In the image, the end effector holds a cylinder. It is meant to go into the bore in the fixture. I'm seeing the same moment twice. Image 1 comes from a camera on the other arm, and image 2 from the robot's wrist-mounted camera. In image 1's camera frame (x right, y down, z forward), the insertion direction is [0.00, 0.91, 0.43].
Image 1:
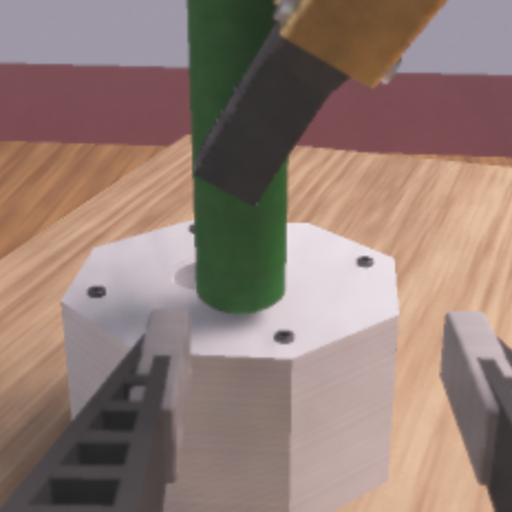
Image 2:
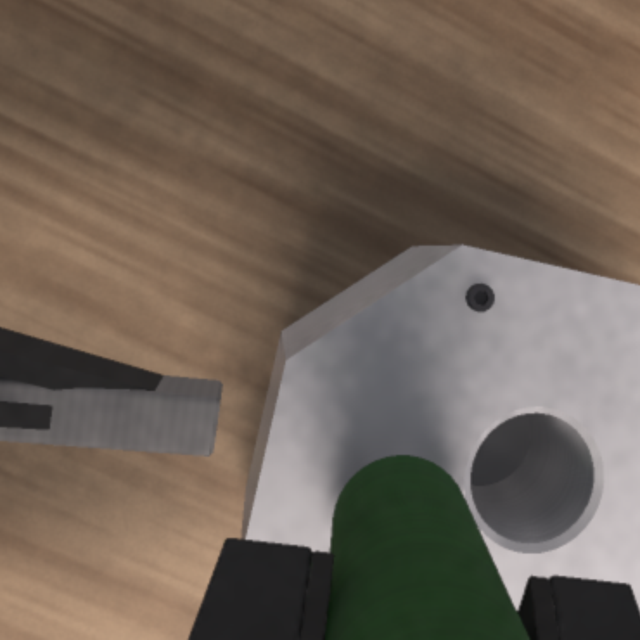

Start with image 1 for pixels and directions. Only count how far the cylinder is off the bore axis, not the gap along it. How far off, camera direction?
19.8 mm too close to the camera.

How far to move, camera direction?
19.8 mm away from the camera.

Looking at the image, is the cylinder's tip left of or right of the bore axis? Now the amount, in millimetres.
right, 5.3 mm

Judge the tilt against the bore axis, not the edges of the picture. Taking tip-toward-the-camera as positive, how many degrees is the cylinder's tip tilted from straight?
-5.8 degrees

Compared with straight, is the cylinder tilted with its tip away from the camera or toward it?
It's tilted with its tip away from the camera.

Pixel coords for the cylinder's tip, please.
(240, 293)

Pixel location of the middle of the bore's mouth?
(215, 272)

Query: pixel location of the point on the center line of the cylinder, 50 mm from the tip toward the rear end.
(239, 53)

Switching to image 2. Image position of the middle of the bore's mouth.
(535, 480)

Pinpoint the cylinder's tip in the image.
(400, 521)

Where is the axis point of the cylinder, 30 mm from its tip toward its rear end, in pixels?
(417, 618)

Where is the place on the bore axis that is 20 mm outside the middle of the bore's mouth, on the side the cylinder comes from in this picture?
(588, 525)

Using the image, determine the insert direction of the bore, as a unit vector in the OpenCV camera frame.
[-0.18, 0.03, 0.98]

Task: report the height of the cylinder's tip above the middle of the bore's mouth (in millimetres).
3.9 mm

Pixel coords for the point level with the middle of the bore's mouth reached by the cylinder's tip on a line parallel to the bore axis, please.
(396, 512)

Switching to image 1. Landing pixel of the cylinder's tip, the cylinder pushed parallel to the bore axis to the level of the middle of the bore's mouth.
(241, 310)

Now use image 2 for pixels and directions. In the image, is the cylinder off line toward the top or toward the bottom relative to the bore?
Toward the bottom

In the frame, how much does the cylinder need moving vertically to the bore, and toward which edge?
3.5 mm, toward the top edge

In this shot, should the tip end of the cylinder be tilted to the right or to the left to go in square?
It should be tilted to the left.

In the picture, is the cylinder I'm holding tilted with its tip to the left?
No
